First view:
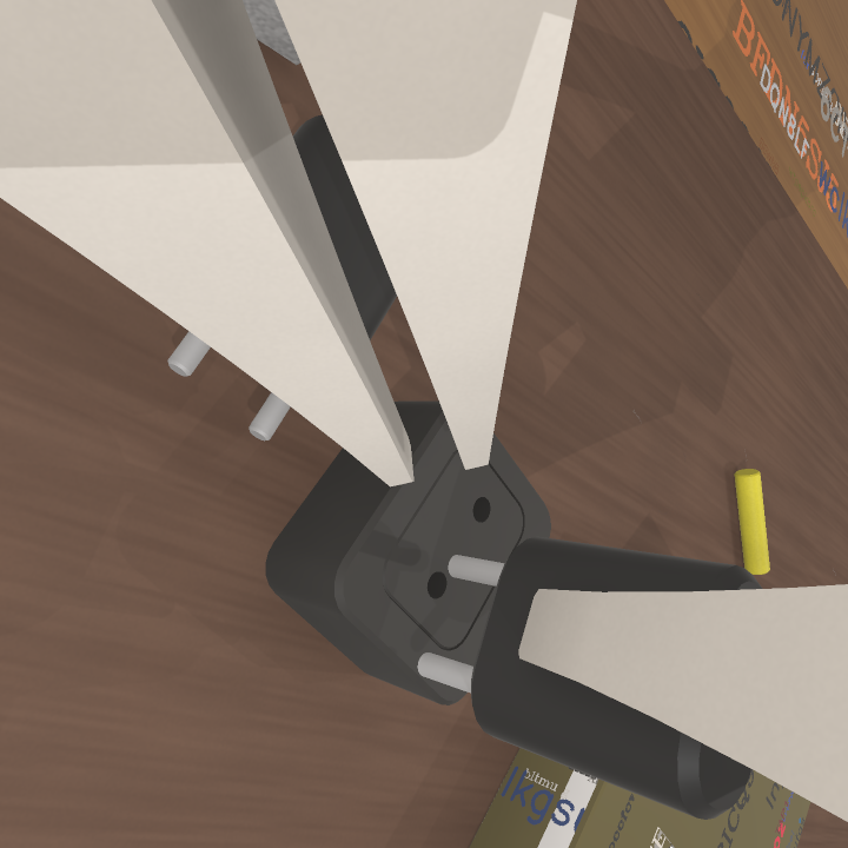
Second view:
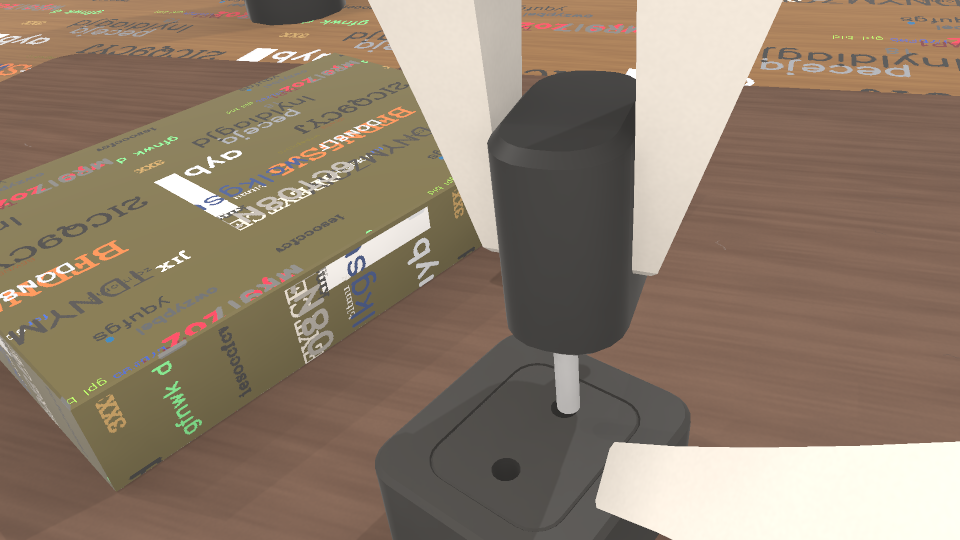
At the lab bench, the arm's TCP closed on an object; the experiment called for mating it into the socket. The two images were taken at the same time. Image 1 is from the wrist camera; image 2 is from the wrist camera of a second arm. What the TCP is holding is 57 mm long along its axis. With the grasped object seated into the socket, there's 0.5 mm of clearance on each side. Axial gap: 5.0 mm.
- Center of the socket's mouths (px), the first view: (460, 546)
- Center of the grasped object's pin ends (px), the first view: (439, 613)
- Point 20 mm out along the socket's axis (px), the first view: (537, 560)
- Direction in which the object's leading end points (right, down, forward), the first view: [-0.70, -0.01, 0.71]
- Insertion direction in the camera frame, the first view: [-0.68, -0.02, 0.73]
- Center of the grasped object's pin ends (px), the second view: (581, 373)
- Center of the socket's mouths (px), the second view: (536, 437)
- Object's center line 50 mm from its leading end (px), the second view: (573, 148)
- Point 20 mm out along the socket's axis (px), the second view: (532, 359)
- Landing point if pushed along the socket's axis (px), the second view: (582, 391)
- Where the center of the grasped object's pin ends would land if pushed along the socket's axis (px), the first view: (421, 608)
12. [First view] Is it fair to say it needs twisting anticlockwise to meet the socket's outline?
No
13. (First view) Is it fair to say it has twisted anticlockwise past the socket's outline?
Yes
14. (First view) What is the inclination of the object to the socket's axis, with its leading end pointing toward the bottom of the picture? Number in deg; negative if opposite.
1
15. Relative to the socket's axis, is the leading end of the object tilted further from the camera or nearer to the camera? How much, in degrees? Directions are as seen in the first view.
Nearer, 1 degree
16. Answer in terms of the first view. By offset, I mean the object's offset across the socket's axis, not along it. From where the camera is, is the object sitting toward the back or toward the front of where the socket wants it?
front
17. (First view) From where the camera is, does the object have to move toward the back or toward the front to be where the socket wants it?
back
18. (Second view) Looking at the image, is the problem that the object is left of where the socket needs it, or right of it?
It's right of it.
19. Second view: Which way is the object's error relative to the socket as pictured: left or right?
Right
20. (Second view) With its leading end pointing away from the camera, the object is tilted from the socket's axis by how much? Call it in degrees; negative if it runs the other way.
1
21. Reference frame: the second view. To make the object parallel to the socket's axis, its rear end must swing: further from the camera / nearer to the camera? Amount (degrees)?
Further, 1 degree
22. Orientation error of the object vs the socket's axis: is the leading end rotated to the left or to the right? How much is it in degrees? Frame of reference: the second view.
Right, 1 degree
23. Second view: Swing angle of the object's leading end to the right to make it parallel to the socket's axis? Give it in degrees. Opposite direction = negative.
-1
